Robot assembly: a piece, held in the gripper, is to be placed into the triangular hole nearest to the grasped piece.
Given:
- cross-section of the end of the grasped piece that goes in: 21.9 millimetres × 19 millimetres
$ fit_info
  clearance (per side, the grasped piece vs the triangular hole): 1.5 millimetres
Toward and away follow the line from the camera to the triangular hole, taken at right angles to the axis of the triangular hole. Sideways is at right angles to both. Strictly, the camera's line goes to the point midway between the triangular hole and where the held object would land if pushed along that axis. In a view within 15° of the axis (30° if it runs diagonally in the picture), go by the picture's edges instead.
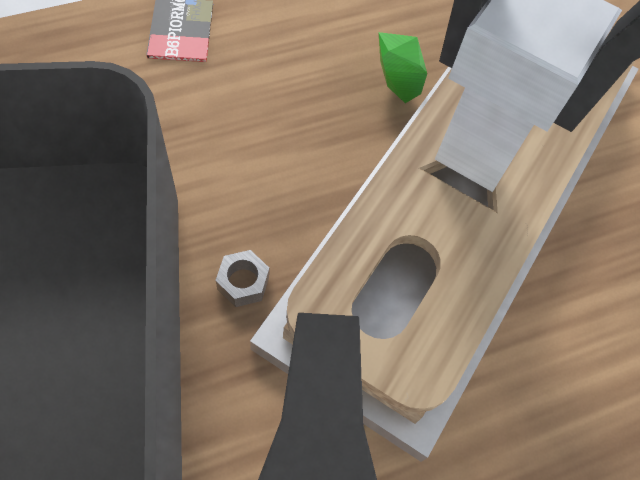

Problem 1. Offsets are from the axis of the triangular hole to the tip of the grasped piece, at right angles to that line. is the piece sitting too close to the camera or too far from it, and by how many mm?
too far from the camera, 1.1 mm

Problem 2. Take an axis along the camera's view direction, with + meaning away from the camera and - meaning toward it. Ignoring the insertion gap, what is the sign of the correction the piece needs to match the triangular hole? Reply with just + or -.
-

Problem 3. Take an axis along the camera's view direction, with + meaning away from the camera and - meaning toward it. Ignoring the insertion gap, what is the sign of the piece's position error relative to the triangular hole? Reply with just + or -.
+

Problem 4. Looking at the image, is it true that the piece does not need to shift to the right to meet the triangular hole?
No

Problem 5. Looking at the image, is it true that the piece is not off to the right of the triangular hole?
Yes

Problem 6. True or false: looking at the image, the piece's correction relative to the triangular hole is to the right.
True
